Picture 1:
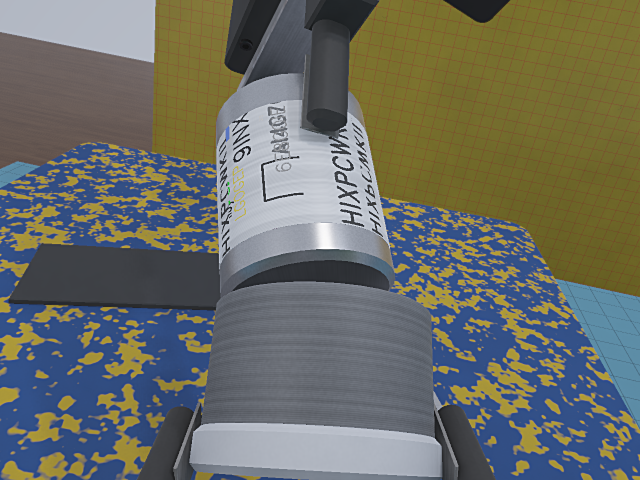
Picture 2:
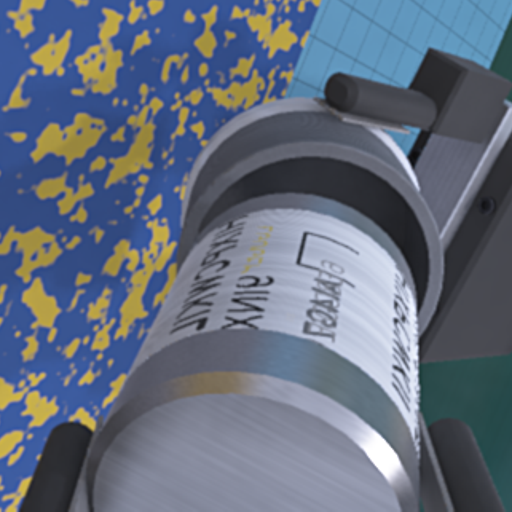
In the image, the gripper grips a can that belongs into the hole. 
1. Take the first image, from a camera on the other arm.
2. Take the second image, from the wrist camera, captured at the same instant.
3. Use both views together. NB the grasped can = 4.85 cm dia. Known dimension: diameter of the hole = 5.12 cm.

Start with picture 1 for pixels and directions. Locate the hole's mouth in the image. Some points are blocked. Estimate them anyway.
(323, 315)

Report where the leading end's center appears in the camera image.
(309, 297)

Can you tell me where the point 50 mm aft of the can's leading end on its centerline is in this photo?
(293, 154)

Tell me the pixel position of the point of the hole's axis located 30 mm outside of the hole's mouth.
(328, 214)

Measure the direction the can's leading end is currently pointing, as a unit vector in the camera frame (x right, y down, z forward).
[0.11, 0.87, -0.48]

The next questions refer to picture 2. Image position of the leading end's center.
(297, 296)

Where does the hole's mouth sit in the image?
(309, 272)

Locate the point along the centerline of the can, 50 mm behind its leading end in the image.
(259, 464)

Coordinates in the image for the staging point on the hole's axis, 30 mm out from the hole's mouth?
(320, 338)

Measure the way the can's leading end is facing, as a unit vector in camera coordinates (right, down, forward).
[0.16, -0.34, 0.93]

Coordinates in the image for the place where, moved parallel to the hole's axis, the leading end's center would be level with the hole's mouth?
(296, 285)

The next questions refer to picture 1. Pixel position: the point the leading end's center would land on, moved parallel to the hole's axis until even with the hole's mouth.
(308, 315)

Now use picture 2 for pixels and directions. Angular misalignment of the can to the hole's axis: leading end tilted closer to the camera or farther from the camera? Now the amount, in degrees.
closer, 5°

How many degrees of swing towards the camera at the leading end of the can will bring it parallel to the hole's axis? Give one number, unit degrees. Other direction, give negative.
-5

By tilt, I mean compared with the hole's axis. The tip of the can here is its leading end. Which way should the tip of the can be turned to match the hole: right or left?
Left

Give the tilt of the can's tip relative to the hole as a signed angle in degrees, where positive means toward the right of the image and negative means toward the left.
+10°

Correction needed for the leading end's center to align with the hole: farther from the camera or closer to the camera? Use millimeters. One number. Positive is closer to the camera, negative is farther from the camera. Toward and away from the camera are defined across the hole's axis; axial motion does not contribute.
2.8

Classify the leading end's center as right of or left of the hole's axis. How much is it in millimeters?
left, 3.2 mm

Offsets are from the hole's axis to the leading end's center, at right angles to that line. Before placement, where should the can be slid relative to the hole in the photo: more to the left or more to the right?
It should be slid more to the right.
